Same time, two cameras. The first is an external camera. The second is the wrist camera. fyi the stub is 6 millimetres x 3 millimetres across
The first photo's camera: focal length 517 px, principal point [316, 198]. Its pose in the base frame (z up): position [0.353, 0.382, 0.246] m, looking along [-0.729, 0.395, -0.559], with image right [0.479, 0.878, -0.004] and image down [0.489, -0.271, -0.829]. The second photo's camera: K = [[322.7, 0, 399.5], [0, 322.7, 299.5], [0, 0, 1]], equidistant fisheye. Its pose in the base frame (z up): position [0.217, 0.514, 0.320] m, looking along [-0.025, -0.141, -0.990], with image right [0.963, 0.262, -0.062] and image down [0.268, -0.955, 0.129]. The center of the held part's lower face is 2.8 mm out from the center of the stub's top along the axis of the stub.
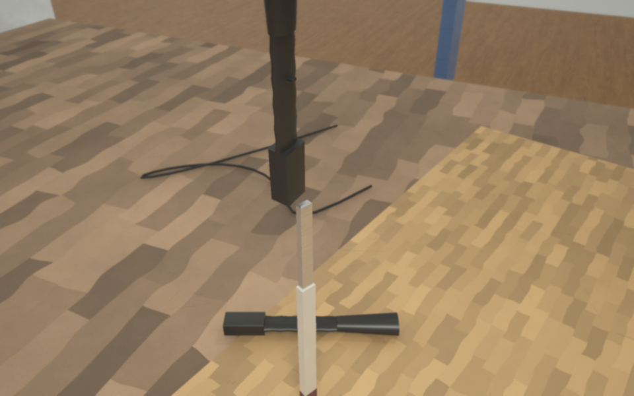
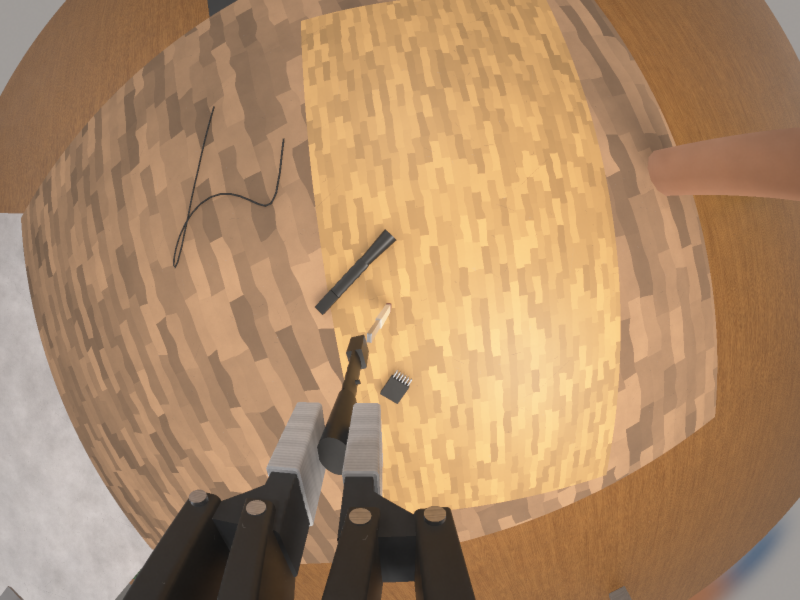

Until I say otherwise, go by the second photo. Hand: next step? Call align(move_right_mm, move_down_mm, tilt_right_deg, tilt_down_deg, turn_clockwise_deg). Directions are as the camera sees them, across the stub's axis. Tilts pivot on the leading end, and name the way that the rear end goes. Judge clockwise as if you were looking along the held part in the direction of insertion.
align(5.4, -3.5, -6, -5, 16)
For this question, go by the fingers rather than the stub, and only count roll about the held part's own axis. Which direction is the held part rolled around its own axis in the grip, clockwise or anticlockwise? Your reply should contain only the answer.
Anticlockwise
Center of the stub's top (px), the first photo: [304, 202]
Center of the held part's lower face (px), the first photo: [288, 195]
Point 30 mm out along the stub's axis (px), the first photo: [302, 136]
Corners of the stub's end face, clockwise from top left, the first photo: [298, 204], [307, 199], [310, 201], [300, 206]
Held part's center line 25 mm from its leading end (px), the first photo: [286, 144]
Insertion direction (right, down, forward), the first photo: [0.00, 0.83, 0.56]
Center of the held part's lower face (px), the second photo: [359, 344]
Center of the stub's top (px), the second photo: [369, 338]
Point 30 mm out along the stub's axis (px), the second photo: [360, 352]
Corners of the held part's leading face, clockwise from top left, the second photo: [350, 337], [364, 334], [369, 351], [355, 354]
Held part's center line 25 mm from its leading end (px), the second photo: [356, 360]
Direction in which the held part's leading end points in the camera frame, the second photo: [-0.04, -0.21, 0.98]
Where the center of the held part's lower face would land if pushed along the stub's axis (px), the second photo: [360, 343]
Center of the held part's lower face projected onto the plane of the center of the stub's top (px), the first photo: [288, 200]
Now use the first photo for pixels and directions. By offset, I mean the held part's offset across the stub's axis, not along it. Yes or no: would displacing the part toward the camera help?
Yes
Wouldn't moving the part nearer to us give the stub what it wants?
Yes
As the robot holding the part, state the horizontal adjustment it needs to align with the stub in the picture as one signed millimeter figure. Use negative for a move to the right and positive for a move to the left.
-6 mm
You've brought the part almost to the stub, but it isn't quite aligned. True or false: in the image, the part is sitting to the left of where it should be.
True
